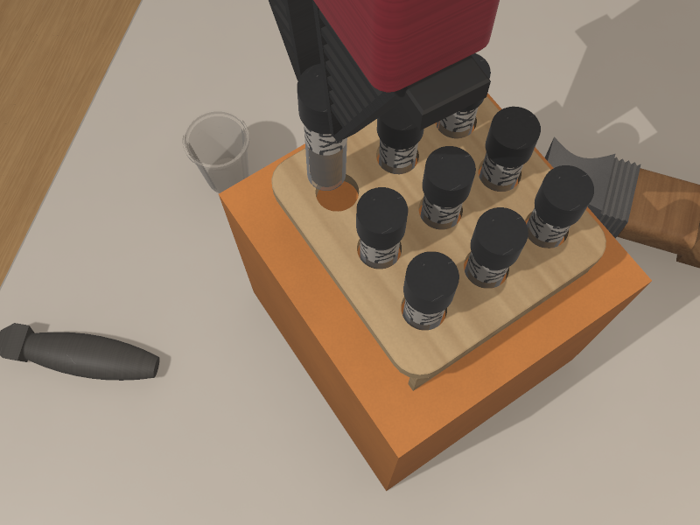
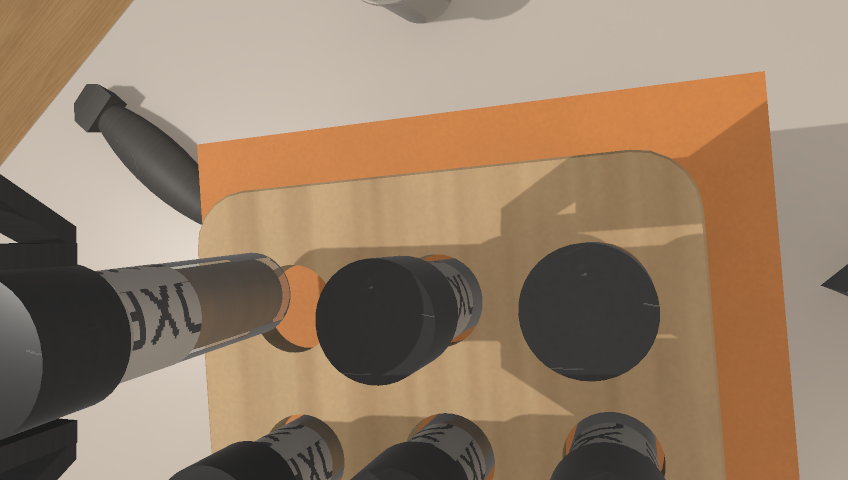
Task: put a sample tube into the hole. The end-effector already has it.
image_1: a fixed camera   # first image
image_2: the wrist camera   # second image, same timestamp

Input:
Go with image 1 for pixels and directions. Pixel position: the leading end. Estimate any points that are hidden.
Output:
[326, 174]

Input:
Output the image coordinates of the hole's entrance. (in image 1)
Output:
[337, 191]

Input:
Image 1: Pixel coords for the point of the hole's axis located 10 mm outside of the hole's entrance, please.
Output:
[336, 178]

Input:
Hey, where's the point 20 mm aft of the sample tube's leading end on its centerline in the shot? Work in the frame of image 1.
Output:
[326, 145]

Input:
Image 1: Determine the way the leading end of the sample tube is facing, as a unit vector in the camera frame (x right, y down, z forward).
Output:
[-0.02, 0.35, 0.94]

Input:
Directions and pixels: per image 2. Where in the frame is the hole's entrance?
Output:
[292, 308]

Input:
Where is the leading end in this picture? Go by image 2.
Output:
[256, 292]

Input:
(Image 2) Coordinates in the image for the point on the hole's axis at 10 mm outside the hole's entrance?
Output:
[264, 314]

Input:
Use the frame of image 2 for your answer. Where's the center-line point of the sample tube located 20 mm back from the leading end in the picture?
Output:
[182, 309]

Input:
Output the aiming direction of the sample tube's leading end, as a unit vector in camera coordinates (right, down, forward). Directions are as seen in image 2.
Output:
[0.27, -0.04, 0.96]

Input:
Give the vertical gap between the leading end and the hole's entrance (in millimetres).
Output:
8.9

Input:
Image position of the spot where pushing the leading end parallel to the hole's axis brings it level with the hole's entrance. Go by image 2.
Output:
[282, 288]

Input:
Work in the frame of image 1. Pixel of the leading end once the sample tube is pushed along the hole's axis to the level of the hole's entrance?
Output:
[327, 186]

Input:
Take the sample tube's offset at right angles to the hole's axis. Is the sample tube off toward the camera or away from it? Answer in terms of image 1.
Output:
away

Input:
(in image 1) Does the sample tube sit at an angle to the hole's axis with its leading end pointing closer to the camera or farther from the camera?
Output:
Farther

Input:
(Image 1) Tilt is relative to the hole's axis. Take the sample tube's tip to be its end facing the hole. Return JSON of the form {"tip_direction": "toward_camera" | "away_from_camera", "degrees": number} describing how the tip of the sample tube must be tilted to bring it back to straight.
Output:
{"tip_direction": "toward_camera", "degrees": 2}

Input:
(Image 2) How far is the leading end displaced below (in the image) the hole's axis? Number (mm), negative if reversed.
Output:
-3.7

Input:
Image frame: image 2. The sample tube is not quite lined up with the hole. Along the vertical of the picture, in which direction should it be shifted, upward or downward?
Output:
Downward
